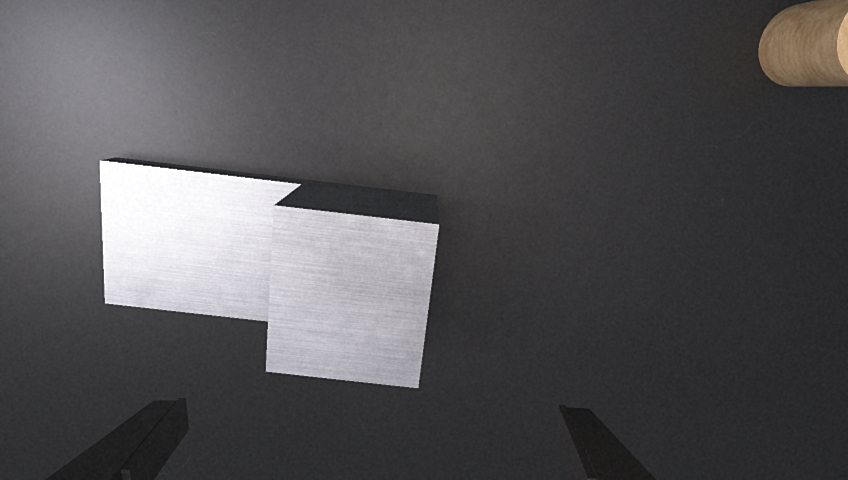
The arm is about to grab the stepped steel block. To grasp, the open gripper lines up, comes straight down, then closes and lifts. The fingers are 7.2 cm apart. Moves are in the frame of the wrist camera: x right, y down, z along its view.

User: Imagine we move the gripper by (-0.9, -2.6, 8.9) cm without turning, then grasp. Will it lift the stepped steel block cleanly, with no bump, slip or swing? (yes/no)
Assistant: yes

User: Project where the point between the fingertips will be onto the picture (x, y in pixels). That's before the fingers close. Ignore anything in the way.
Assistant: (370, 265)

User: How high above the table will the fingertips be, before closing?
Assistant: 1.2 cm
